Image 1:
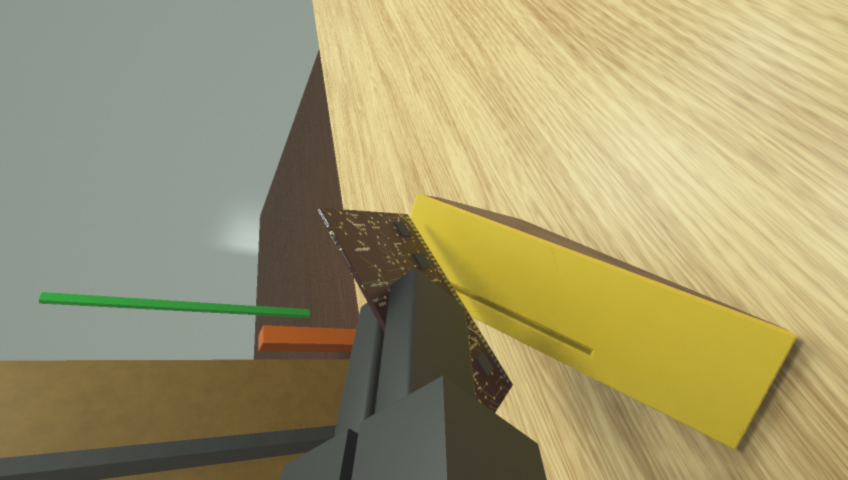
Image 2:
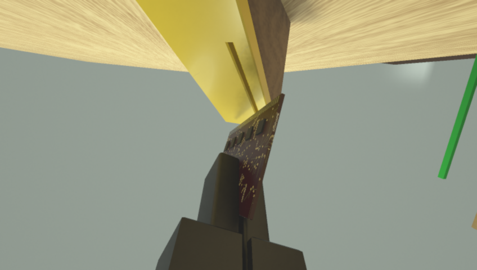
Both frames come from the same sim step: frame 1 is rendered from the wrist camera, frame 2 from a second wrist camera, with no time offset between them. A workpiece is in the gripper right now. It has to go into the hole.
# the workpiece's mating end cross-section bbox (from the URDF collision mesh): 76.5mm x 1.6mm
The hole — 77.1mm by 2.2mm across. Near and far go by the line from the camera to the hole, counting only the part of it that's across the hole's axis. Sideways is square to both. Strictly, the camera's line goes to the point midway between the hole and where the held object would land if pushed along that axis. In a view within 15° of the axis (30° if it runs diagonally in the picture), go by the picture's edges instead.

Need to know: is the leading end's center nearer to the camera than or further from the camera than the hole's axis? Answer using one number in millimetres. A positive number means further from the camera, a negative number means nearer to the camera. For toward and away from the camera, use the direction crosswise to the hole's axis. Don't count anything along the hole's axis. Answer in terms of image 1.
7.9
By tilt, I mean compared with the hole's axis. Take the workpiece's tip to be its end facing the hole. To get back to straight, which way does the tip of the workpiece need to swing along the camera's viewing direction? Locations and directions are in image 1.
Toward the camera
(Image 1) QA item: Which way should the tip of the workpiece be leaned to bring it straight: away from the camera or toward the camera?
The tip should be leaned 2° toward the camera.
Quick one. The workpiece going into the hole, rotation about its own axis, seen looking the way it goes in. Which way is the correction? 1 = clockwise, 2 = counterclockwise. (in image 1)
2
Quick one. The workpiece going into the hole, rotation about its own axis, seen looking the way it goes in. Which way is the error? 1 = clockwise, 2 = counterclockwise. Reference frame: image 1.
1
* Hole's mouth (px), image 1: (491, 305)
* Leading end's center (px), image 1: (456, 295)
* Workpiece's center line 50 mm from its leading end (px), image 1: (387, 323)
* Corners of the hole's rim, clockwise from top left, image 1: (414, 266), (589, 349), (586, 354), (413, 270)
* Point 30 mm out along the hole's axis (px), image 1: (462, 323)
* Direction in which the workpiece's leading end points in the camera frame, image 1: [0.44, -0.02, 0.90]
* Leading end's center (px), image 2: (250, 118)
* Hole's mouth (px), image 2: (249, 94)
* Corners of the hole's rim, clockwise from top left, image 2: (227, 45), (233, 45), (262, 122), (259, 122)
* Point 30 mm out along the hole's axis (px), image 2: (235, 145)
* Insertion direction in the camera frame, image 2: [0.26, -0.92, 0.30]
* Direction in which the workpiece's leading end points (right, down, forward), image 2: [0.29, -0.90, 0.32]
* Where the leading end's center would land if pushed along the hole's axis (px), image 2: (253, 105)
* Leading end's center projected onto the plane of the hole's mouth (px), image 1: (464, 291)
